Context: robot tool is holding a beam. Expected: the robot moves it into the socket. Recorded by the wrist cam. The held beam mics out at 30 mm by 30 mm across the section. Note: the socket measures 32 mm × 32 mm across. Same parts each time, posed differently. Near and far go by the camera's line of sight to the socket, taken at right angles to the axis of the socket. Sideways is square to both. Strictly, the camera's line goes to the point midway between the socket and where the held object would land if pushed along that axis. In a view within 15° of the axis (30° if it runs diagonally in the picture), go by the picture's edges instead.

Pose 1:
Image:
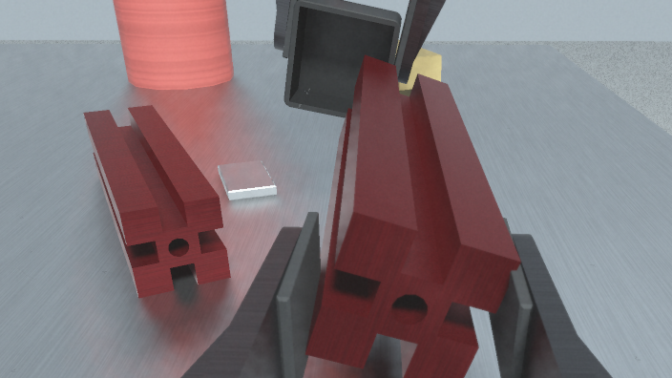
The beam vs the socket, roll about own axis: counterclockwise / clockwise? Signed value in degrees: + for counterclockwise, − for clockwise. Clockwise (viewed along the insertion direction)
-8
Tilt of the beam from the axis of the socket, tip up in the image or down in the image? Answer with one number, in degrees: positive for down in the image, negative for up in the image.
-1
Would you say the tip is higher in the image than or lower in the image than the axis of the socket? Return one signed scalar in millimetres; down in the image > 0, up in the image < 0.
15.0
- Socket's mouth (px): (340, 65)

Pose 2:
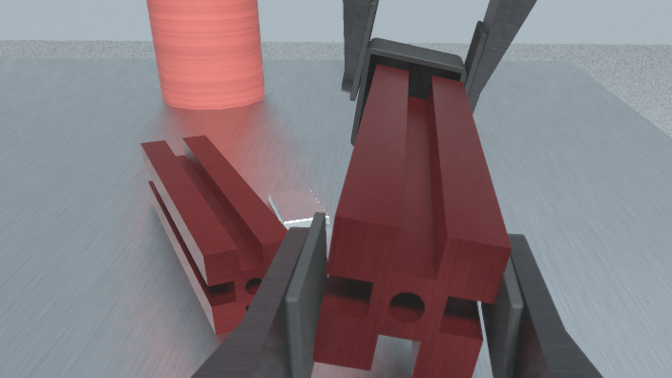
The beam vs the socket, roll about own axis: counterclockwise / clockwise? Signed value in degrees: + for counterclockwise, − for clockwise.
0
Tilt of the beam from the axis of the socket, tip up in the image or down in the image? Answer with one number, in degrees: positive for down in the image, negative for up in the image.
0
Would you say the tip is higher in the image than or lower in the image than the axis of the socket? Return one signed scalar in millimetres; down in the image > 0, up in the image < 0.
1.5
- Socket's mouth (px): (407, 108)

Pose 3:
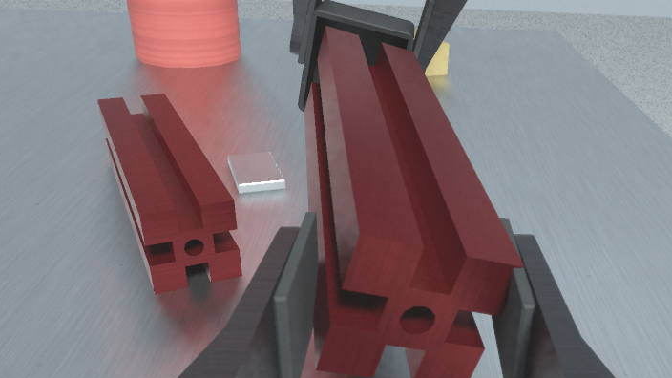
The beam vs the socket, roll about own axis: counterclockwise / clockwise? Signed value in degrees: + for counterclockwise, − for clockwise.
-5
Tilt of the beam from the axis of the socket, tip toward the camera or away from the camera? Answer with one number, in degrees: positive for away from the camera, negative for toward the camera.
0
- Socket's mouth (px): (354, 74)
